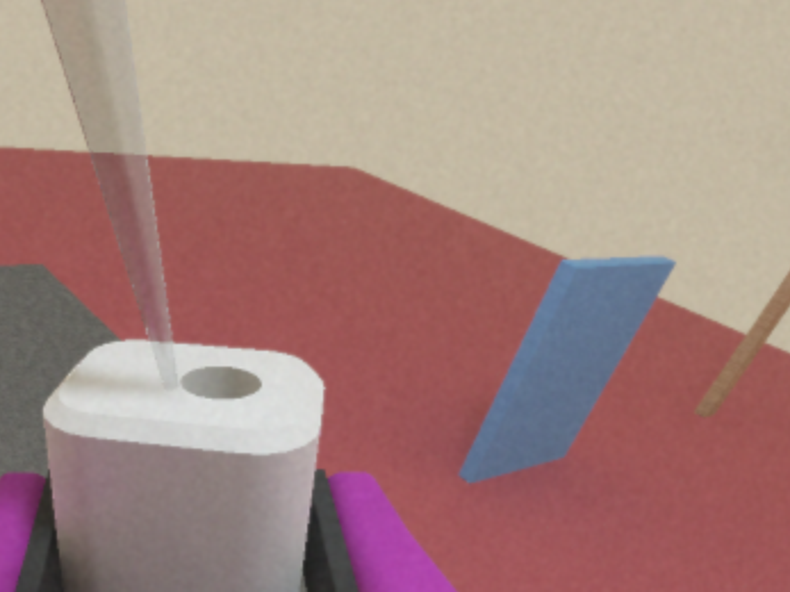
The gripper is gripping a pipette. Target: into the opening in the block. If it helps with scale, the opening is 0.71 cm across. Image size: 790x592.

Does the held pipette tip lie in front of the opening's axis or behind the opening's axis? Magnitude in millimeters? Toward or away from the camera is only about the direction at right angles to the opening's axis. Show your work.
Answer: Tip at [171, 386], opening at [220, 382]
Gap along the axis ≈ 0.3 mm
Pushed straight in, it lands at [171, 389]
Its miss has a component of 8.3 px toward the viewer
Scale that way ≈ 4.81 px/mm
Offset = 8.3 / 4.81 = 1.7 mm
Answer: 1.7 mm in front
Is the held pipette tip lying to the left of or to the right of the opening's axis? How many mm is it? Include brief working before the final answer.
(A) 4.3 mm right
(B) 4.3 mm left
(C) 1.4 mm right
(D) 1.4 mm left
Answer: Tip at [171, 386], opening at [220, 382]
Gap along the axis ≈ 0.3 mm
Pushed straight in, it lands at [171, 389]
Its miss has a component of 49.2 px to the left
Scale that way ≈ 11.55 px/mm
Offset = 49.2 / 11.55 = 4.3 mm
Answer: B
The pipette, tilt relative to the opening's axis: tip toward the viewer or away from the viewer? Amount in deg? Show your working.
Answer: If it were straight, the pipette would be seen about 66° from end-on
It's seen about 62° from end-on
Its rear end leans 66 - 62 = 4° toward the viewer, so its tip points away from the viewer
Answer: 4° away
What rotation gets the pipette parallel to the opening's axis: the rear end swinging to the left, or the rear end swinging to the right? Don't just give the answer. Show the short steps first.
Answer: Tip at [171, 386]
20 mm back along its center line: [113, 130]
If it were straight, that would be at [171, 122]
The difference has a component of 56.2 px to the left
At about 14.44 px/mm, that's 56.2 / 14.44 = 3.9 mm
Its rear end leans asin(3.9 / 20) = 11° that way, so its tip points to the right
Answer: Right
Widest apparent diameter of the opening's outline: 81 px
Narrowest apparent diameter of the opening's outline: 33 px
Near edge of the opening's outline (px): [221, 399]
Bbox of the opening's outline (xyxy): [180, 366, 261, 399]
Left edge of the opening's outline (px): [180, 381]
